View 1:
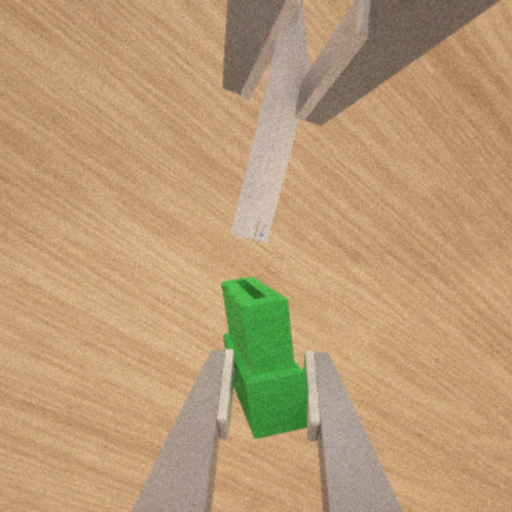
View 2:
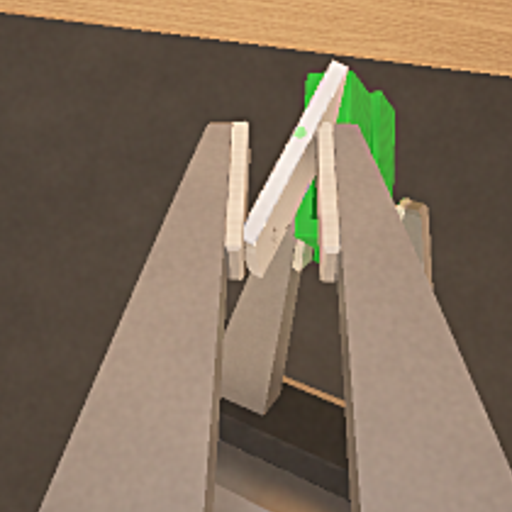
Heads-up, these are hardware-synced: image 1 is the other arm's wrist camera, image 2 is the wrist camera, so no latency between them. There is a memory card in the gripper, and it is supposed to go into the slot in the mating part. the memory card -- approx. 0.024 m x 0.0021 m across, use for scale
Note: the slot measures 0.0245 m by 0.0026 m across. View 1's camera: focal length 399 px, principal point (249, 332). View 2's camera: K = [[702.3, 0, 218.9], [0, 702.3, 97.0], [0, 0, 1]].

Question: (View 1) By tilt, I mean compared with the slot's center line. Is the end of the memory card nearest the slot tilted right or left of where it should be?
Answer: left
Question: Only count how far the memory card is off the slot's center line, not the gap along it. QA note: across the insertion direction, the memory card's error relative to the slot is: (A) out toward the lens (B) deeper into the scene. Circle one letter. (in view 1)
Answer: A
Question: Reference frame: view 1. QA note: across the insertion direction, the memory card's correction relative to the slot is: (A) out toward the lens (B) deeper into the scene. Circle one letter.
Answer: B
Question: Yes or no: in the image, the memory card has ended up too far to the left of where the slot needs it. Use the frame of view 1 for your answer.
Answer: No
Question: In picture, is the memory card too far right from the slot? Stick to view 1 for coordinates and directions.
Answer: Yes
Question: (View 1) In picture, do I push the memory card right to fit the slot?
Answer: No
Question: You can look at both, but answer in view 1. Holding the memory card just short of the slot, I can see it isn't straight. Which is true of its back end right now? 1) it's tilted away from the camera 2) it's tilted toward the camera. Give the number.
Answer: 1
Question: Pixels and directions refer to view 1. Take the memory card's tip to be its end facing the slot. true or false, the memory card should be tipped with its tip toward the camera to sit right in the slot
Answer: false
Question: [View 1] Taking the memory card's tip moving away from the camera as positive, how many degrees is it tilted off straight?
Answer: -3°
